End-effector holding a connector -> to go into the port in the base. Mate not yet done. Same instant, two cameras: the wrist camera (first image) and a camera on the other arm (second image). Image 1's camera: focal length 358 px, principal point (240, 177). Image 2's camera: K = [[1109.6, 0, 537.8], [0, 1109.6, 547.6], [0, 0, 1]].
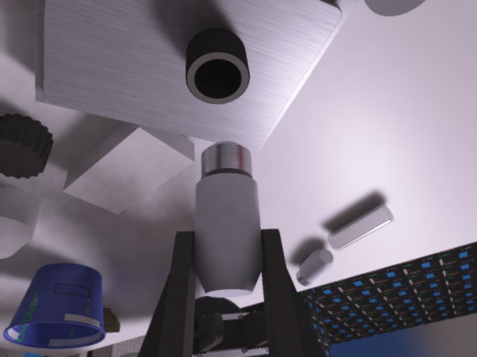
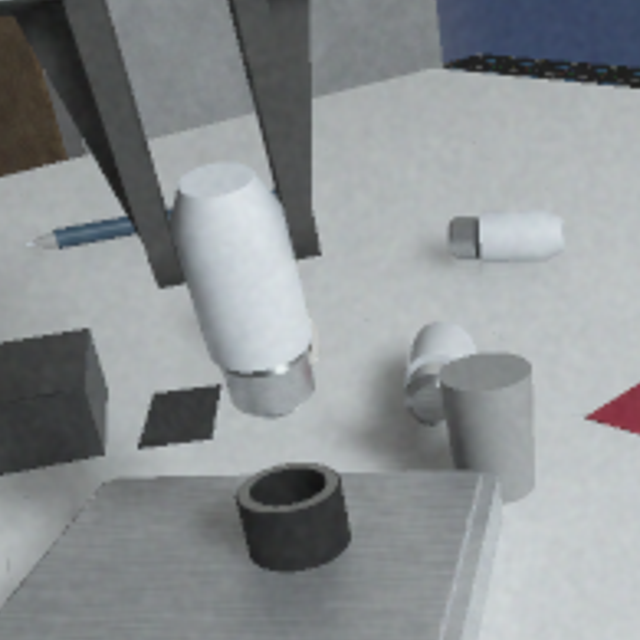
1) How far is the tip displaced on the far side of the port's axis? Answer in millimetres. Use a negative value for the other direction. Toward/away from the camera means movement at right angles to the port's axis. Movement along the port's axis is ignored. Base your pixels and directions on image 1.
10.5
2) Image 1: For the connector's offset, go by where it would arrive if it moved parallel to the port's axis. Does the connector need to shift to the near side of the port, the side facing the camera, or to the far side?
near
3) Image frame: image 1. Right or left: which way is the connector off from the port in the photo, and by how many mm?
Right, 0.7 mm
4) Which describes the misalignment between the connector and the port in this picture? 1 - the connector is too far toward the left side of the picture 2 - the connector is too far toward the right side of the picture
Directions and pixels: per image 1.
2
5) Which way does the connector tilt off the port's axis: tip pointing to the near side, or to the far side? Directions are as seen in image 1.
near side
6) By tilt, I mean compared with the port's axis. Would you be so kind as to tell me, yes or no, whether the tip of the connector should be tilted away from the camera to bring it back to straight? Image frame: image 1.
Yes
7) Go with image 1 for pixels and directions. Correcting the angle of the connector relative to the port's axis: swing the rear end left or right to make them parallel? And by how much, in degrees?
right, 3 degrees
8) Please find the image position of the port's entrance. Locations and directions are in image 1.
(218, 79)
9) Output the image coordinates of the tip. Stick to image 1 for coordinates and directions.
(226, 150)
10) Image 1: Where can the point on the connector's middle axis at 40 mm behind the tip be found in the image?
(228, 268)
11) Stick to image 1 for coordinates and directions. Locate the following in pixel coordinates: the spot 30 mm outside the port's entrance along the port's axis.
(222, 138)
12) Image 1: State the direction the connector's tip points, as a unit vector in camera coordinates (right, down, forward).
[-0.04, -0.89, 0.46]
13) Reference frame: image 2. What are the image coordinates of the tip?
(275, 400)
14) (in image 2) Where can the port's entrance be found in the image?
(288, 486)
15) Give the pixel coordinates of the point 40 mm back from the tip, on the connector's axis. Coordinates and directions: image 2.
(226, 216)
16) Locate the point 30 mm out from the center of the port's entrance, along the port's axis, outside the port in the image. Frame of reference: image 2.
(260, 360)
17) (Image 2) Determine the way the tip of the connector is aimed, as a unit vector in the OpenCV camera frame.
[0.05, 0.71, 0.70]
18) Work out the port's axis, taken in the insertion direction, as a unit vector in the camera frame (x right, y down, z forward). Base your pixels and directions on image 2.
[0.07, 0.84, 0.54]
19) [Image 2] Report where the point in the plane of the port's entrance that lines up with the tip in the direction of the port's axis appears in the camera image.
(298, 507)
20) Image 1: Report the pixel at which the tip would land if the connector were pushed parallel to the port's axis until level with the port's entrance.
(221, 102)
